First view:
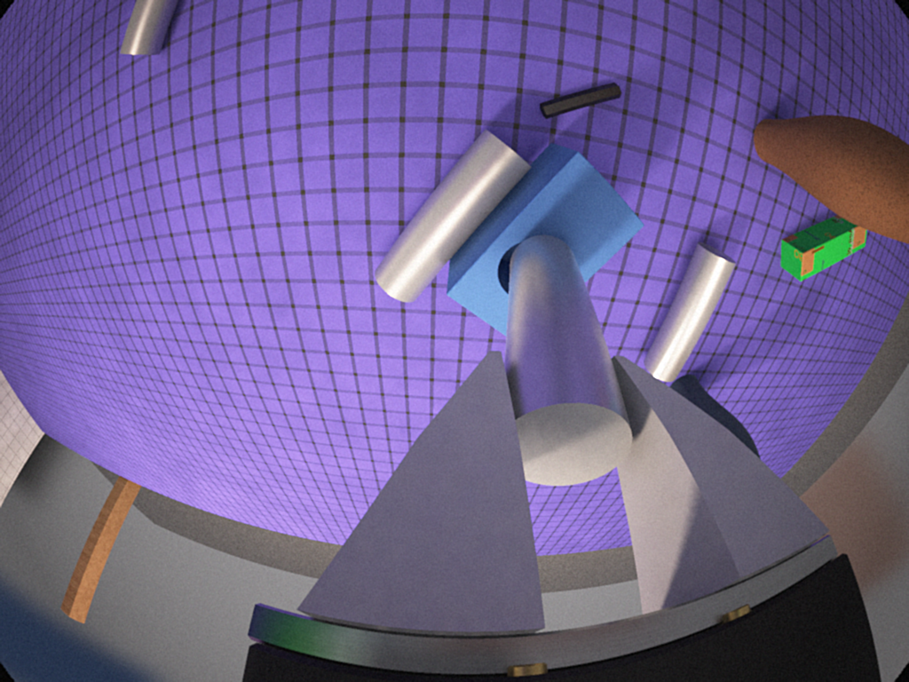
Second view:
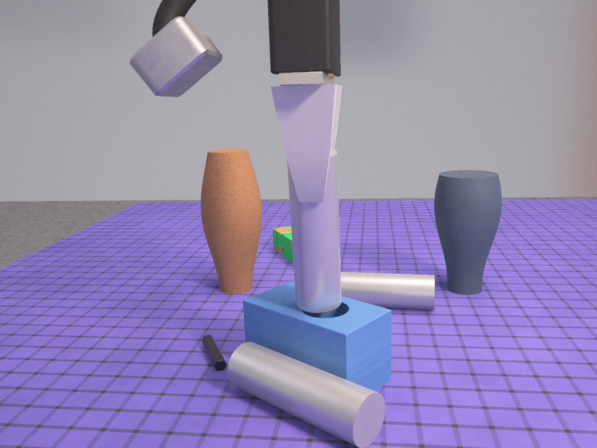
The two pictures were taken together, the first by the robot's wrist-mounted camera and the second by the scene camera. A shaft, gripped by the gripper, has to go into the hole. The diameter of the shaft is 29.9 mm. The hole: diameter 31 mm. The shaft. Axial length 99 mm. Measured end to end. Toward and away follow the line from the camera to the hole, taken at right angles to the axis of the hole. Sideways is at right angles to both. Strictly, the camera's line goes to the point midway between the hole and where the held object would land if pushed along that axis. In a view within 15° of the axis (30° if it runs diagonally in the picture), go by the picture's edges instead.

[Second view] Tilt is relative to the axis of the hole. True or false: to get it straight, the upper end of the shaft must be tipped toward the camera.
False

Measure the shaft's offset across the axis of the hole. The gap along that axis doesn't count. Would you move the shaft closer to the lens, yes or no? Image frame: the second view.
Yes

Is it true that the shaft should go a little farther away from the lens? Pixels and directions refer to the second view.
No

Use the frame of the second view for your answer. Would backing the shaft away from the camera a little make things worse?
Yes

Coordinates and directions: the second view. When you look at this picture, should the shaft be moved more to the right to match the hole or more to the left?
right

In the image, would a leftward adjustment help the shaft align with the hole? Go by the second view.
No
